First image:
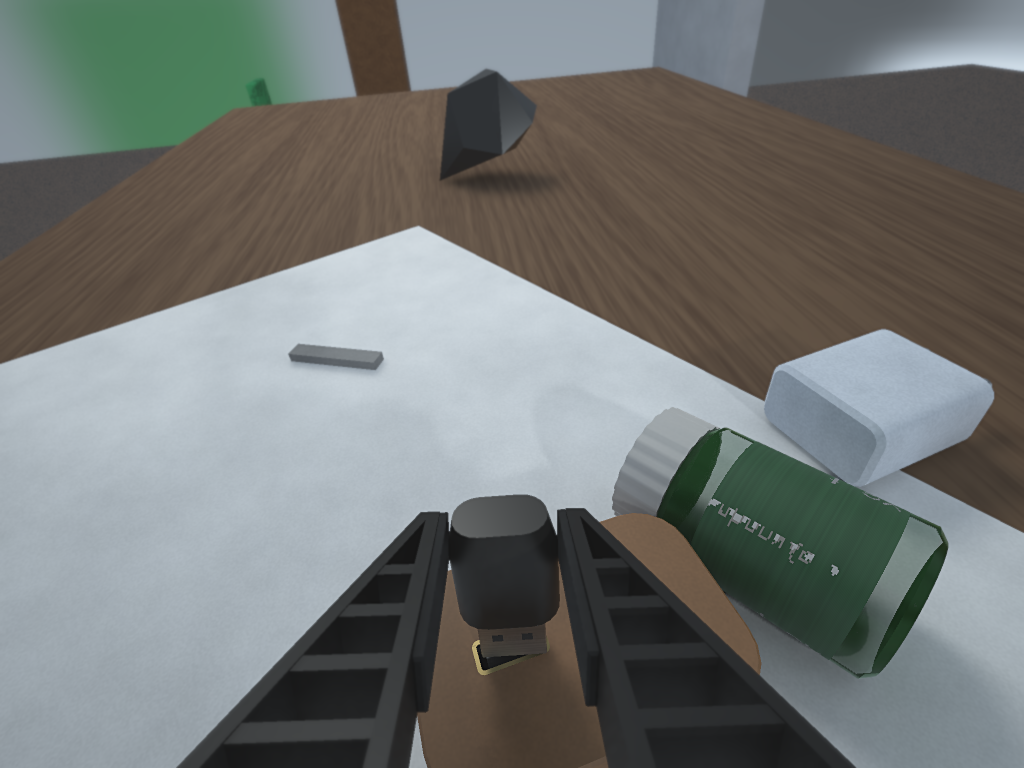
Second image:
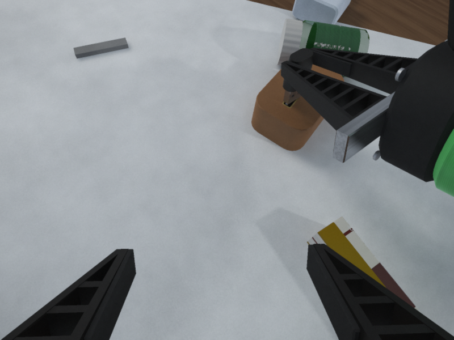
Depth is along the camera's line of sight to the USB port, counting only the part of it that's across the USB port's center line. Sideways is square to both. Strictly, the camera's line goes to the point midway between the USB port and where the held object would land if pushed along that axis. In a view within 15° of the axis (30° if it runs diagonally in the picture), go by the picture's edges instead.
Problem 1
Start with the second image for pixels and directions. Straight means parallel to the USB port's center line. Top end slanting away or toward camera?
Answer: away
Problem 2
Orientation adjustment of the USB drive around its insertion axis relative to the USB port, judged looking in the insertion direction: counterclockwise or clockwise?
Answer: counterclockwise
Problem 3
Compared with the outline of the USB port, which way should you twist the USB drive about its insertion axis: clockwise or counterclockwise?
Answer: Twist it counterclockwise.
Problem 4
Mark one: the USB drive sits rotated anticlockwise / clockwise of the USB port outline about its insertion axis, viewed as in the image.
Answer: clockwise
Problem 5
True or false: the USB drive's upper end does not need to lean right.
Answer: false
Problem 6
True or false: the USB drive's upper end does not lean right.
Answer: true
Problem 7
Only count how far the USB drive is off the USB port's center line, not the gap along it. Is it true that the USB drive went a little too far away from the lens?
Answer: Yes
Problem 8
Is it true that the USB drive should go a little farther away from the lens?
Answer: No
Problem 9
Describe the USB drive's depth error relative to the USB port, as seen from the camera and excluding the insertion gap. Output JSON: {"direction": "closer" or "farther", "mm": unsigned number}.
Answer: {"direction": "farther", "mm": 1}
